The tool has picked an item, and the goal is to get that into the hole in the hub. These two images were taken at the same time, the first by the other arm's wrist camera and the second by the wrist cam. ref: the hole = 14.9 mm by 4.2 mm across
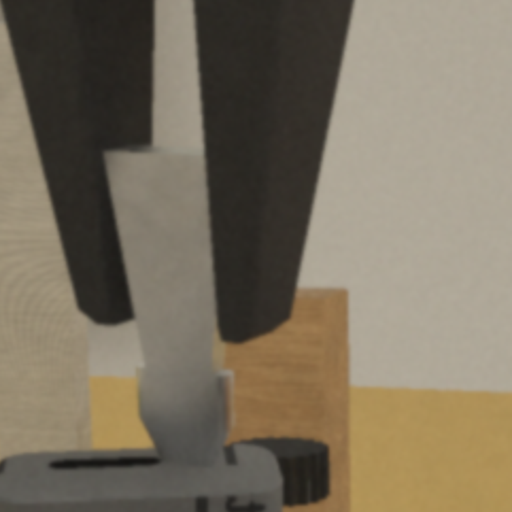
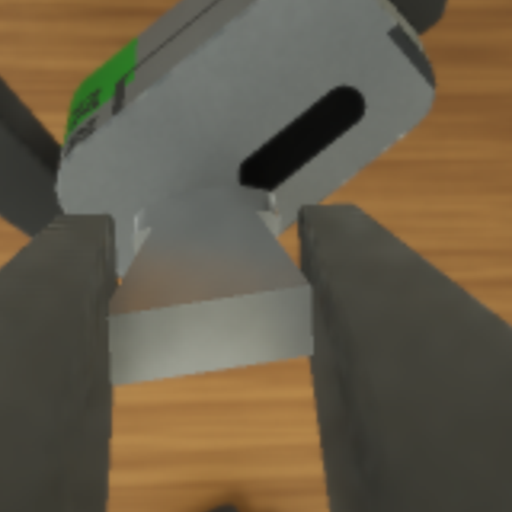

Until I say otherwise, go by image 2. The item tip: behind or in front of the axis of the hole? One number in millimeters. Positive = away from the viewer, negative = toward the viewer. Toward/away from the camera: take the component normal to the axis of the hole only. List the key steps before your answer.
Image 2: tip at (205, 197), hole at (301, 140)
Image 1: tip at (187, 462), hole at (104, 462)
Let g be the gap along the axis, d the offset away from image 2's camera, and s the offset to the right in image 2
s ≈ -10.0 mm
In image 2 it looks 3.6 mm out along the axis: 0.27 g + 0.96 d + 0.08 s = 3.6
In image 1 it looks -0.4 mm out along the axis: 0.95 g + 0.26 d + 0.18 s = -0.4
Solving: g = 0.2 mm, d = 4.5 mm
=> +4.5
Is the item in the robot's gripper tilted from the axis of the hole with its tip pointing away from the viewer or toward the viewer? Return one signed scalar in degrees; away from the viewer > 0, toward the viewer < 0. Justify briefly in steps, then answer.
If it were straight, the item would be seen about 17° from end-on
It's seen about 16° from end-on
Its tail end leans 17 - 16 = 1° toward the viewer, so its tip points away from the viewer
=> +1
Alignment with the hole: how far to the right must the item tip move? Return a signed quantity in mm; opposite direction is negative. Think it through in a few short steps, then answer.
Tip at (205, 197), hole at (301, 140)
Gap along the axis ≈ 0.2 mm
Pushed straight in, it lands at (205, 196)
Its miss has a component of 102.1 px to the left
Scale that way ≈ 10.25 px/mm
Offset = 102.1 / 10.25 = 10.0 mm
=> +10.0
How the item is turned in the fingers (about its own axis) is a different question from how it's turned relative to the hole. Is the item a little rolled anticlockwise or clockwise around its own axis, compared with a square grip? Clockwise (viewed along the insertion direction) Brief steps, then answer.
Across its tip, its midline runs from (167, 202) to (242, 191)
Square in the fingers, that would run from (167, 198) to (243, 195)
So it's rolled about 7° anticlockwise
=> Anticlockwise
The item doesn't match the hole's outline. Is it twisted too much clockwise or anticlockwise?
clockwise
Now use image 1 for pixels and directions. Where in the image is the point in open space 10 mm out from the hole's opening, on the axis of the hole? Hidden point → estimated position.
(101, 389)
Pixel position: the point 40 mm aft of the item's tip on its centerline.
(175, 153)
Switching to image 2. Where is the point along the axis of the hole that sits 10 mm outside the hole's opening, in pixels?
(307, 169)
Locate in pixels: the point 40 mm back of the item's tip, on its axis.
(211, 334)
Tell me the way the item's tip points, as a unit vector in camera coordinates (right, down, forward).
[-0.05, -0.22, 0.97]
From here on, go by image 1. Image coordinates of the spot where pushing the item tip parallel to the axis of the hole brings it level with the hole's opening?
(187, 463)
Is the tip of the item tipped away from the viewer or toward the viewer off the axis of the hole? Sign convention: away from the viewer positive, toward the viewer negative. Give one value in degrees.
+1
